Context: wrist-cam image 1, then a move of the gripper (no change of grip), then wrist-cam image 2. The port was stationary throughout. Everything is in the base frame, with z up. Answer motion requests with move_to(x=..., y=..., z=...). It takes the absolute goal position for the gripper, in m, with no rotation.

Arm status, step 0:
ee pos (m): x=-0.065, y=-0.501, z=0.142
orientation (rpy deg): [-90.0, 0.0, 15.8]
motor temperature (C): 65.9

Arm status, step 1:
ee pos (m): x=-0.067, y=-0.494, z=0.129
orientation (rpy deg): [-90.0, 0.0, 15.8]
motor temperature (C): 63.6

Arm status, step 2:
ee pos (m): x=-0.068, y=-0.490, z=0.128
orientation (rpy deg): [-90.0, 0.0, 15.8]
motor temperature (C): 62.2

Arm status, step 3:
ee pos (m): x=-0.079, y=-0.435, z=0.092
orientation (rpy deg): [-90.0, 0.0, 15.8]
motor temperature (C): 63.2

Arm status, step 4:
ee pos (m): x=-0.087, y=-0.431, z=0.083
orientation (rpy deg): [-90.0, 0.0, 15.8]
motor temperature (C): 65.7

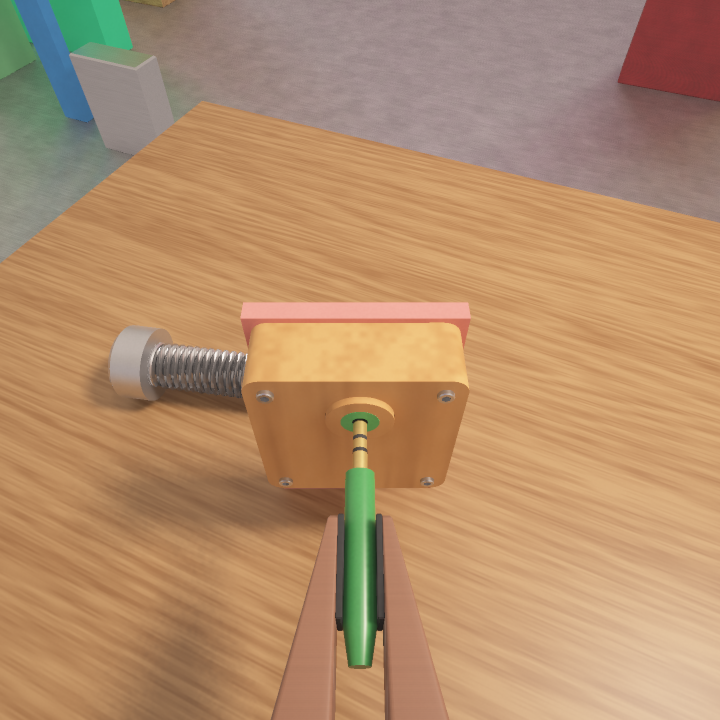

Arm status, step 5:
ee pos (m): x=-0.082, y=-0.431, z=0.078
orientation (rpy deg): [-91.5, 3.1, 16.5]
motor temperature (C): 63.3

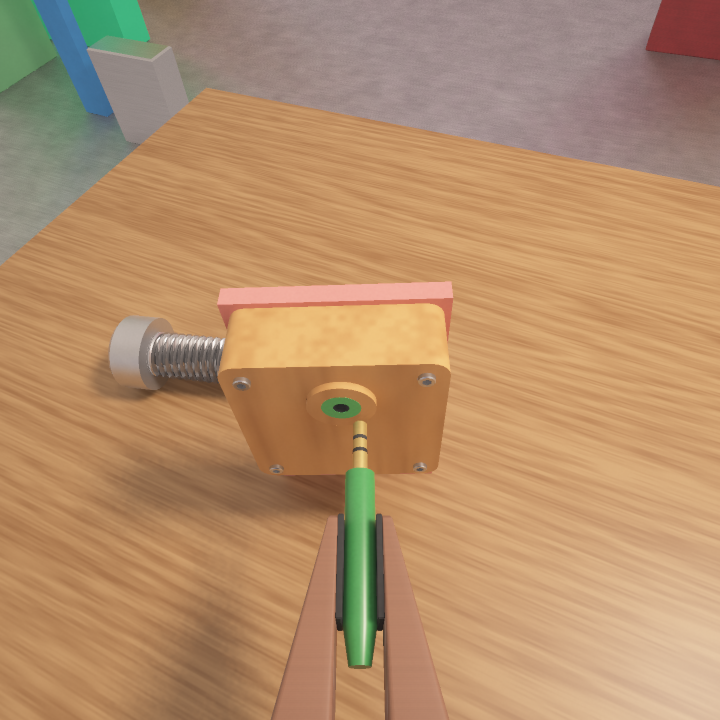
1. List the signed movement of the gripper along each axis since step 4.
x=0.005, y=0.000, z=-0.005
